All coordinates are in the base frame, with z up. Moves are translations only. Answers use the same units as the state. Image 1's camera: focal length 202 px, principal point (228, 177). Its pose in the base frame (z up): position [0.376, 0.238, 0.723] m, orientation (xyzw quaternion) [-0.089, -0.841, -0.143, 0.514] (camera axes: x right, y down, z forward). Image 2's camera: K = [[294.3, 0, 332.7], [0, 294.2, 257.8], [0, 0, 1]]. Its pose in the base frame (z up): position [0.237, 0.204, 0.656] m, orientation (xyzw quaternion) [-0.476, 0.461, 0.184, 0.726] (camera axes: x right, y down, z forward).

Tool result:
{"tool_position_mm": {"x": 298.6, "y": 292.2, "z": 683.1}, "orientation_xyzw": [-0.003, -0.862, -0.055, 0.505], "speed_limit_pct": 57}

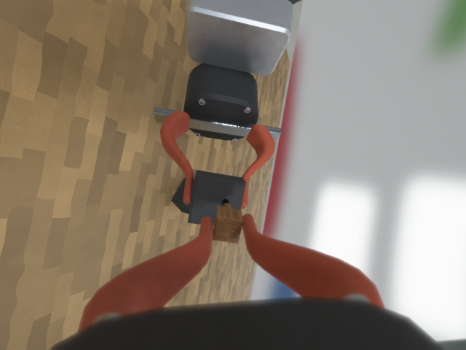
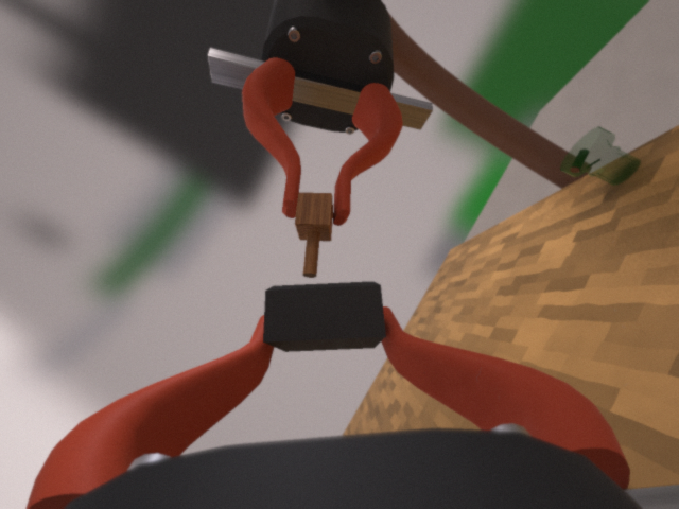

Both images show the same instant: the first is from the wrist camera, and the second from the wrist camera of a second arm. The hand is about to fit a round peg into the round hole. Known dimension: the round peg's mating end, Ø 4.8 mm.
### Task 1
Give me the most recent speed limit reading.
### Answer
57%

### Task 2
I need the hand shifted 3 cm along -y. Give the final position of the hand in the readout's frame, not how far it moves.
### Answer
{"x": 298.6, "y": 262.2, "z": 683.1}

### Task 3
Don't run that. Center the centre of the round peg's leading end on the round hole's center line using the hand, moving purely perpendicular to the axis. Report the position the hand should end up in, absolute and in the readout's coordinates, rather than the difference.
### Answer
{"x": 298.6, "y": 292.2, "z": 683.1}
